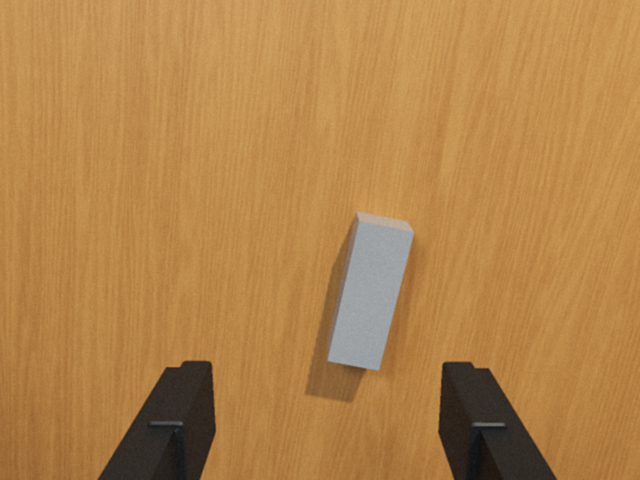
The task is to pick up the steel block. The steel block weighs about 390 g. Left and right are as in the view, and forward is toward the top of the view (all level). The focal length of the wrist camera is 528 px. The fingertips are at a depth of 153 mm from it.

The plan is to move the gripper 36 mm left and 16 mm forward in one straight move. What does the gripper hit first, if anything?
Nothing
